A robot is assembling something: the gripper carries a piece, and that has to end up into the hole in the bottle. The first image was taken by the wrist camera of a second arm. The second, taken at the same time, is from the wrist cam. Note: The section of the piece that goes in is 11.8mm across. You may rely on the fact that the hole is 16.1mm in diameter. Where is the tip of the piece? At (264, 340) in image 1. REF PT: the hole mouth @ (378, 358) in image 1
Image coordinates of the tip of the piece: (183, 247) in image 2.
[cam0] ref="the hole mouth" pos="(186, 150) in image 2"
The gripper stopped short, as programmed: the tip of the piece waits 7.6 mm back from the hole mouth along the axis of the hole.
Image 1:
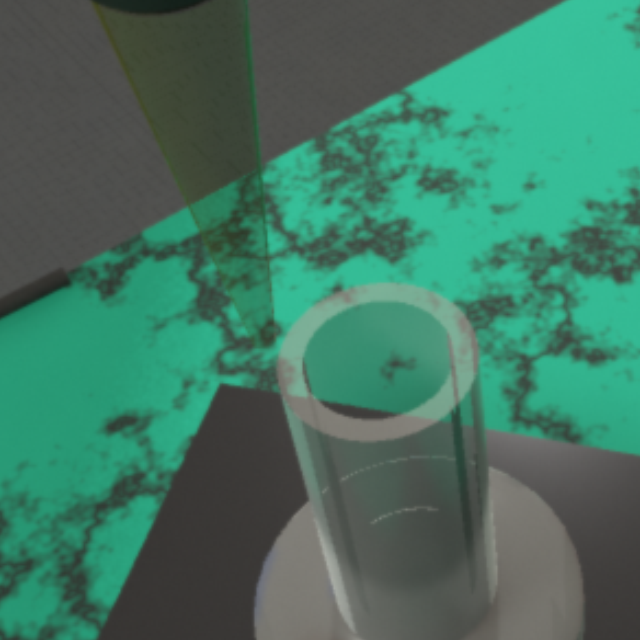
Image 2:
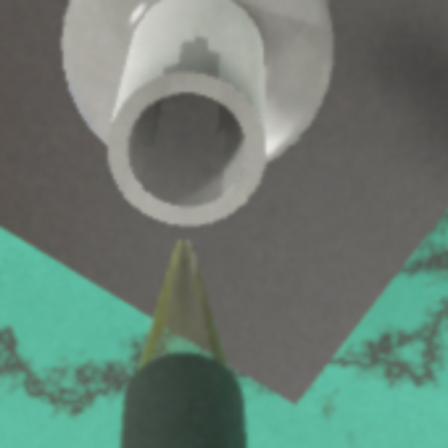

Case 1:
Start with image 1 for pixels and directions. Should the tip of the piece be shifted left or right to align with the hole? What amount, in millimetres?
right, 11 mm

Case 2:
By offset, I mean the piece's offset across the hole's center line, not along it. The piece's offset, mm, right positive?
-11 mm

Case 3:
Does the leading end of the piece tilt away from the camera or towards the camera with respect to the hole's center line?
away

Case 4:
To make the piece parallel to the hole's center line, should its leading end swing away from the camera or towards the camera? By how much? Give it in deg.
towards, 2°

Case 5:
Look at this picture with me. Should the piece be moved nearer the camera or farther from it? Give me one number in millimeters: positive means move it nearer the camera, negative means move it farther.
-1 mm

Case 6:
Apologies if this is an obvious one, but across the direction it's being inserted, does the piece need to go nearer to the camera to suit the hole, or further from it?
further
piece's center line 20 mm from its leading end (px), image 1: (227, 203)
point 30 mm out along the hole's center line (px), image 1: (341, 147)
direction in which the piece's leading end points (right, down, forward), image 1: [0.02, 0.65, 0.76]
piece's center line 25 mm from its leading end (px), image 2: (183, 324)
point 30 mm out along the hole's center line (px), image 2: (178, 231)
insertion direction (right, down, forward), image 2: [0.04, -0.45, 0.89]
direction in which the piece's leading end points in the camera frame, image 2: [0.00, -0.45, 0.89]
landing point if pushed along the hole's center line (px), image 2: (185, 227)
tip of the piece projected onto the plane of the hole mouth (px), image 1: (276, 386)

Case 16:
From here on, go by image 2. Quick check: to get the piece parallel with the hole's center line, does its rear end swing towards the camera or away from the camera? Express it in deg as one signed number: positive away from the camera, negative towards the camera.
0
